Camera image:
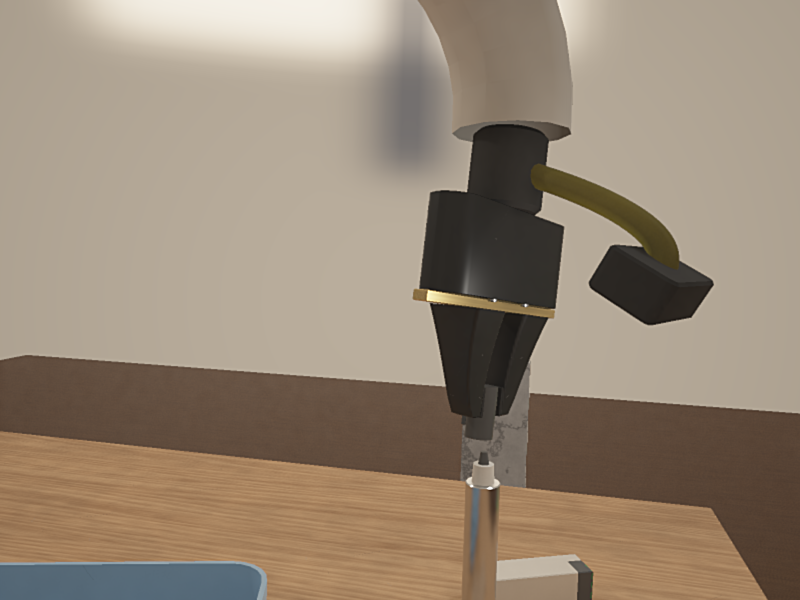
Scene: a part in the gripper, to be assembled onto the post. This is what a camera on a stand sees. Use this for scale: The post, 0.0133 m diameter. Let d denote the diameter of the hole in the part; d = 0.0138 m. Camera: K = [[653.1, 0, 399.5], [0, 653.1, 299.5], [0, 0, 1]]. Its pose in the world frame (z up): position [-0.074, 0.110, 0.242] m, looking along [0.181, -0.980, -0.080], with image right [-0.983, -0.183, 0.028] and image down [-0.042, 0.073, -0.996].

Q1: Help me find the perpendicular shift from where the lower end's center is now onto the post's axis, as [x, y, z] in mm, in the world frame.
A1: [-3.8, 1.4, 0.0]

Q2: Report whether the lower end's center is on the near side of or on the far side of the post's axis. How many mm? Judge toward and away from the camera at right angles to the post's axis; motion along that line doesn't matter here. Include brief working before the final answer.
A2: Lower end at [478, 437], post at [484, 451]
Gap along the axis ≈ 7.6 mm
Pushed straight on, it lands at [477, 450]
Its miss has a component of 0.8 px to the far side
Scale that way ≈ 0.52 px/mm
Offset = 0.8 / 0.52 = 1.5 mm
Final answer: 1.5 mm to the far side

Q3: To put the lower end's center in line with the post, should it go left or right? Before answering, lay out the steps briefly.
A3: Lower end at [478, 437], post at [484, 451]
Gap along the axis ≈ 7.6 mm
Pushed straight on, it lands at [477, 450]
Its miss has a component of 6.4 px left
Scale that way ≈ 1.73 px/mm
Offset = 6.4 / 1.73 = 3.7 mm
Final answer: Right

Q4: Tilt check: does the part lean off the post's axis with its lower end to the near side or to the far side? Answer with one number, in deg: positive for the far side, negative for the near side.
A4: -6

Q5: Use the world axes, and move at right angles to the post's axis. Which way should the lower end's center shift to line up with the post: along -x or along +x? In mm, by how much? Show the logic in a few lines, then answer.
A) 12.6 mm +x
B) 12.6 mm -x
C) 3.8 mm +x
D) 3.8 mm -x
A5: Move right ≈ 3.7 mm, along [-1.00, -0.05, 0.00]
Move to the far side ≈ -1.6 mm, along [0.05, -1.00, 0.00]
x: 3.7 × -1.0 + -1.6 × 0.05 = -3.8 mm
Final answer: D

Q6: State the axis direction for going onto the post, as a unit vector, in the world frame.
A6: [0.00, 0.00, -1.00]
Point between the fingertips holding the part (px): [480, 414]
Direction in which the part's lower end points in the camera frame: [-0.11, 0.99, -0.02]
